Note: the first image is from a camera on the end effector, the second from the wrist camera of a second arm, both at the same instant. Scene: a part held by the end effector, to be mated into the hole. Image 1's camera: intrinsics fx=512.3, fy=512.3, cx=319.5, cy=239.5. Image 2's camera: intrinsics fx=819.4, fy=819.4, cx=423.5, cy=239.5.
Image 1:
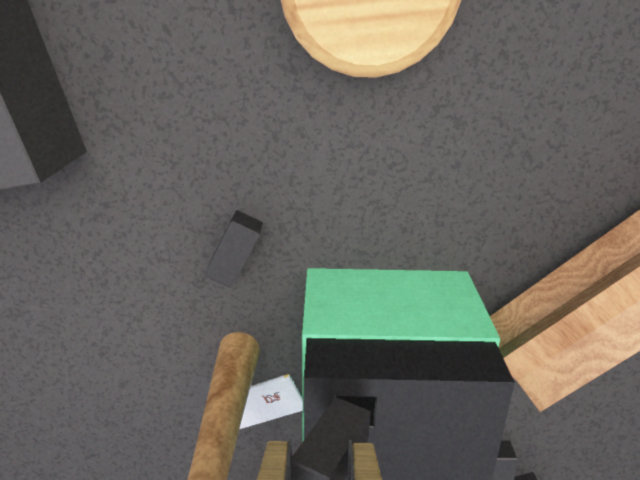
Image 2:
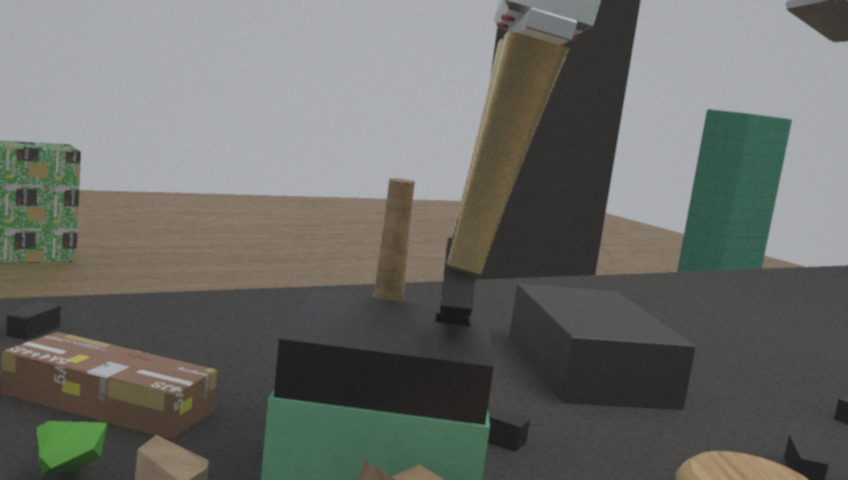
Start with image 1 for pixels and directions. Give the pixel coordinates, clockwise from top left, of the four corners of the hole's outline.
(336, 397), (375, 397), (373, 427), (335, 426)
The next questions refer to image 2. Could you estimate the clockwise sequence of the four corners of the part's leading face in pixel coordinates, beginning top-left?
(442, 307), (470, 310), (468, 316), (441, 313)
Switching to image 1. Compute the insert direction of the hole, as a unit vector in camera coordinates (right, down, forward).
[0.02, -0.44, 0.90]
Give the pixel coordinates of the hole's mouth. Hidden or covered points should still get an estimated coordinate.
(355, 412)
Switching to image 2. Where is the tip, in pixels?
(455, 311)
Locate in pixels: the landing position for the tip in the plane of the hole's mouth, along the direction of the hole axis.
(454, 318)
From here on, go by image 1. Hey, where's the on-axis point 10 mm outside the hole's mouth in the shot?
(356, 437)
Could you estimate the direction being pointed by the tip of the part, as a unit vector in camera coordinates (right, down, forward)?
[0.48, -0.40, 0.78]
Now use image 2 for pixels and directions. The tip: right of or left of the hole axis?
Right
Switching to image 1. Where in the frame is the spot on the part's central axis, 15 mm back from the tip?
(330, 451)
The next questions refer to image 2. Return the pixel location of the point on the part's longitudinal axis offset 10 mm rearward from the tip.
(458, 286)
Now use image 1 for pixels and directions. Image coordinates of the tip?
(352, 416)
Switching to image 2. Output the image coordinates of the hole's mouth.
(452, 319)
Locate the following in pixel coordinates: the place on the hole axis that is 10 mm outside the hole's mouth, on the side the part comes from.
(456, 293)
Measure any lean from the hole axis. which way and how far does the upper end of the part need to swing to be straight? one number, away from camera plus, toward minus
-28°
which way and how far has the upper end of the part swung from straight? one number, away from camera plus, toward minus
+28°
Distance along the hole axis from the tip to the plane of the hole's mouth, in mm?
2.8 mm
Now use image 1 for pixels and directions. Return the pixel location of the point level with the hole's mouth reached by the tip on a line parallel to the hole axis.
(352, 410)
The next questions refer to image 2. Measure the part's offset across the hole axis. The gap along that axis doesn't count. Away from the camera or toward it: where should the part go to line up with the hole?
Toward it
